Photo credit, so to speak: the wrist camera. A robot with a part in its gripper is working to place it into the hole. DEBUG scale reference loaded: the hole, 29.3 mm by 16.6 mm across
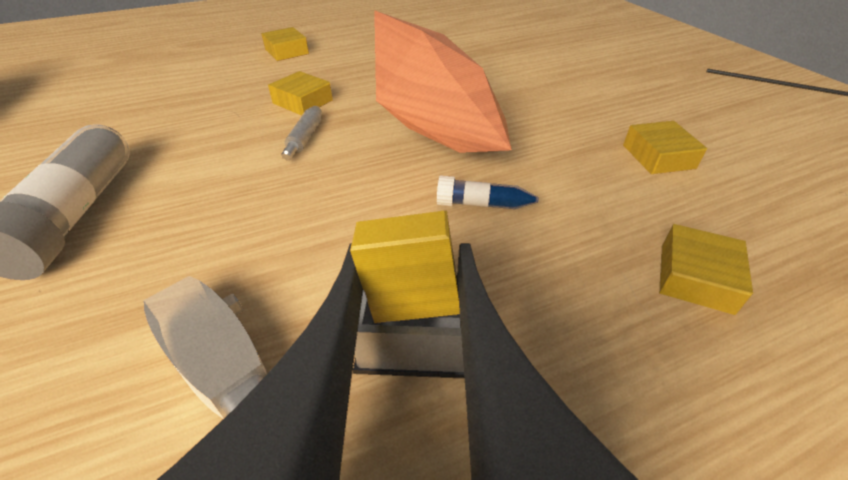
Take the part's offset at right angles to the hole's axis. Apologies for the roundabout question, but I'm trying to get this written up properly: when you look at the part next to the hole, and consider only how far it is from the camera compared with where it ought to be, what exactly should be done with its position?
Move it farther from the camera
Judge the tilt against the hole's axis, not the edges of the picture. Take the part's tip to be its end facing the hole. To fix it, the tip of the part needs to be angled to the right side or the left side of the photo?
It needs to be angled to the left side.
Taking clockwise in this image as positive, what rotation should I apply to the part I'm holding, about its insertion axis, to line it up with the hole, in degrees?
+3°
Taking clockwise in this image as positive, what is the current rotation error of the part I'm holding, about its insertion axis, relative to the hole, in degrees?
-3°
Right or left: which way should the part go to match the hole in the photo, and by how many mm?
Left, 1 mm
